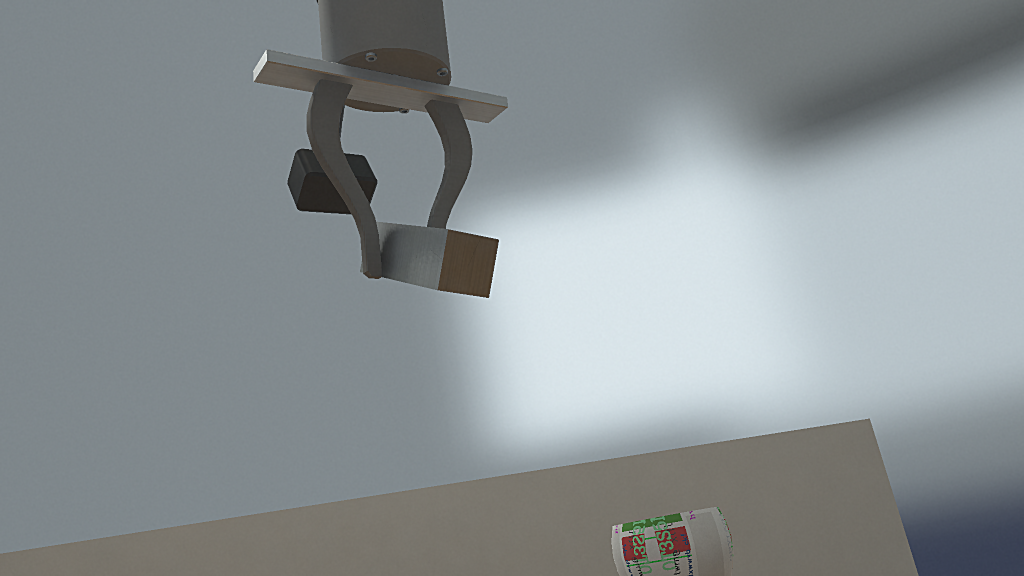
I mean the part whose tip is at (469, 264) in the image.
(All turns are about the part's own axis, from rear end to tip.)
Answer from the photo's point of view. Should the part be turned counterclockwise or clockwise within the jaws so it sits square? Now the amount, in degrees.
Counterclockwise, 6°
